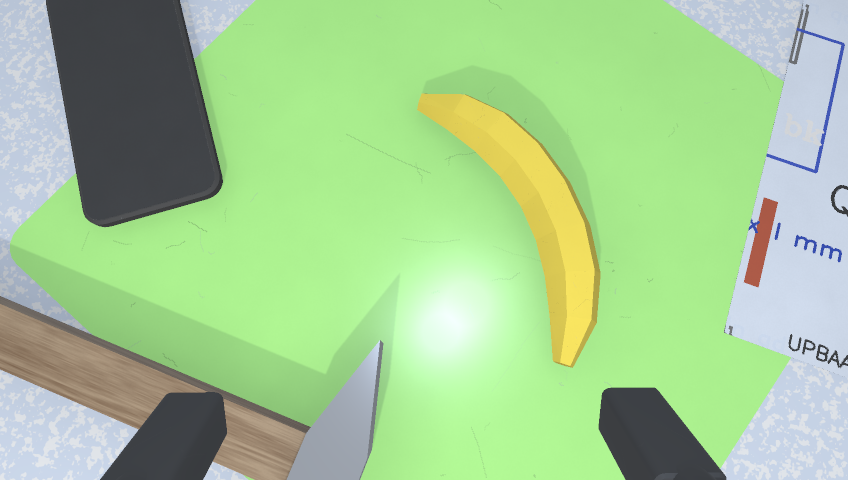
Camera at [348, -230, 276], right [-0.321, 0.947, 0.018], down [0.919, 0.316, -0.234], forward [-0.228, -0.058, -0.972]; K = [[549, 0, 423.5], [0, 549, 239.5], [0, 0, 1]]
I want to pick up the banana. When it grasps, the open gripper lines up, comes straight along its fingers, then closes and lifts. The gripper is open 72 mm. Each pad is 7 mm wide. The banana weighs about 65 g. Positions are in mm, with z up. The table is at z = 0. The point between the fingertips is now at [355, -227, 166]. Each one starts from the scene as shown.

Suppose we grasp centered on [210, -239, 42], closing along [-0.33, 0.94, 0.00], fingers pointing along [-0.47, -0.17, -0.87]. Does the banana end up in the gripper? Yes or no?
No

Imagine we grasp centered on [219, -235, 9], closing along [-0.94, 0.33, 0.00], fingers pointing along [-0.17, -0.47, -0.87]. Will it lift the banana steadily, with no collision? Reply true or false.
true

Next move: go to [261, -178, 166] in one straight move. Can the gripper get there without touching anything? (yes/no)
yes

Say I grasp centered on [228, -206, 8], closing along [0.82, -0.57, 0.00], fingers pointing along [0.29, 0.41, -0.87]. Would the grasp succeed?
Yes

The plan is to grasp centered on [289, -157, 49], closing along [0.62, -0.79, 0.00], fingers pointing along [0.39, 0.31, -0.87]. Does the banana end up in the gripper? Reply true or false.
false

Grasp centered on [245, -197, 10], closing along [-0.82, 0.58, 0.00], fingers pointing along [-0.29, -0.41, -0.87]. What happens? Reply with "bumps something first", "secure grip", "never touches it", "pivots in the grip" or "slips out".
secure grip
